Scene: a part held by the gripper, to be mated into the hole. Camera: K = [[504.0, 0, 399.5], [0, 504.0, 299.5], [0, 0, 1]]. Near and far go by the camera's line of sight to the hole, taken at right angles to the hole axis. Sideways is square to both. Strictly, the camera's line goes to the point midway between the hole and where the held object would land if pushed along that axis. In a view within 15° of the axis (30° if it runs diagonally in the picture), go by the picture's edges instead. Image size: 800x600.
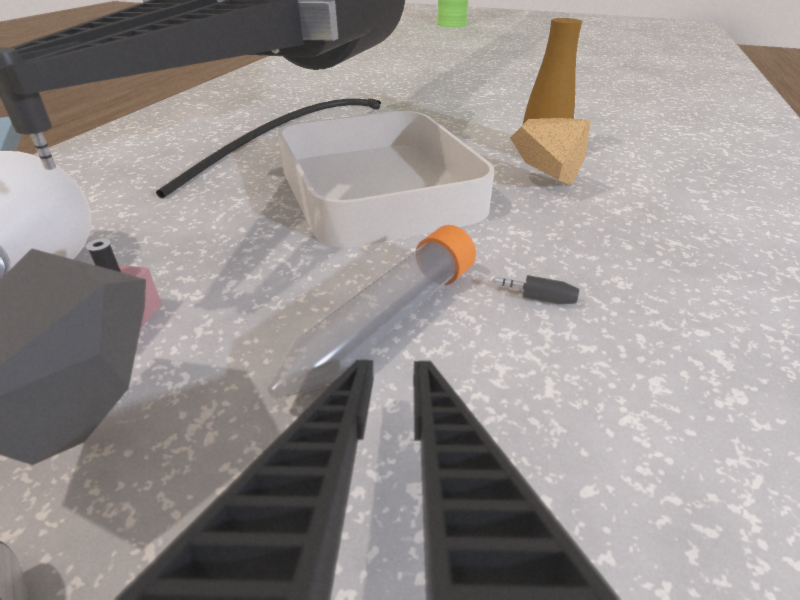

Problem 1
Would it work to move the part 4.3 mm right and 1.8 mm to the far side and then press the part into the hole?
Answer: Not yet. Tilt the part's tail end 3° to the far side, pivoting on its leading end. Then make that move, and guide it straight in.
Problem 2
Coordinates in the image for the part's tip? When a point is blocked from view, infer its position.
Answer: (50, 168)
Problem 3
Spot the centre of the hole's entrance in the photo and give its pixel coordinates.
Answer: (98, 244)
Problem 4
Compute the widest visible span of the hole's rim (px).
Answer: 12 px
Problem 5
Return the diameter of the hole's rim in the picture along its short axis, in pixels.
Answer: 5 px
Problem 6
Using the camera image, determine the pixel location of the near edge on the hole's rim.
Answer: (99, 246)
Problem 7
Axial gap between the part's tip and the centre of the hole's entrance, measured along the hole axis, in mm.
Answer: 32.4 mm
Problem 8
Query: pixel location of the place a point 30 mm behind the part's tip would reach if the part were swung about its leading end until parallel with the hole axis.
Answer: (9, 74)
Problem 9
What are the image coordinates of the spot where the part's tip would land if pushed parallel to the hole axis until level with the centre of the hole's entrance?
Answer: (86, 249)
